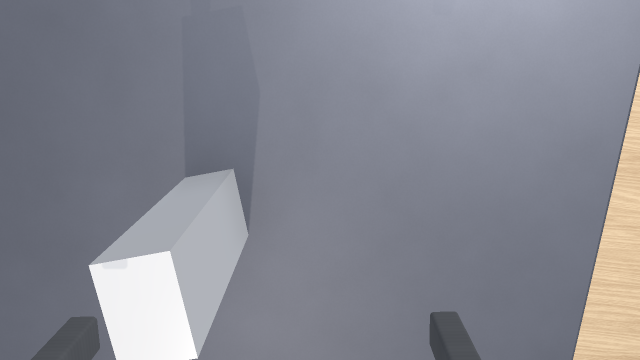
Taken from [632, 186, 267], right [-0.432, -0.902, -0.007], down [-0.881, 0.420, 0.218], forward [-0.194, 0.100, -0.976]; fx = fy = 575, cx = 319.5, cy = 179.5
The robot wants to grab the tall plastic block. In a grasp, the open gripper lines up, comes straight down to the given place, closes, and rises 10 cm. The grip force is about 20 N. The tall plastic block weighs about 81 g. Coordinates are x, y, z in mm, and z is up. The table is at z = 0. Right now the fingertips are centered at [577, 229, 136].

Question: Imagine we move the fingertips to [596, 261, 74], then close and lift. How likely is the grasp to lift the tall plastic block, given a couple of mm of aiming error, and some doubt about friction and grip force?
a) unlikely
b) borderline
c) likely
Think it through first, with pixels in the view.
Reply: Open fingertips: [58, 240] and [291, 237]
Their height above the table: 74 mm
Way in: clear.
The fingers overlap it by 41 mm from their tips.
Width at the pads: 24 mm
Once gripped, the pads press on it about 10° from head-on.
Weight: about 81 g
Center of mass: [189, 246], 9 mm horizontally from the middle of where it's gripped
The pads can hold that.
Answer: c

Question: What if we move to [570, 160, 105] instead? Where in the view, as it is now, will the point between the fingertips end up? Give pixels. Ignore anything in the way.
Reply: [497, 208]

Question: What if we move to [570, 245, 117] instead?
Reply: [228, 342]

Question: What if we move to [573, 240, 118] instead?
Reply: [240, 329]

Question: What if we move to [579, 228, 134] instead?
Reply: [263, 319]

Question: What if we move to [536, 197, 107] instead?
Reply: [424, 356]

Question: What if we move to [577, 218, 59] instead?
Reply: [308, 223]

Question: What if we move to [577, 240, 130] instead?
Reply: [227, 336]
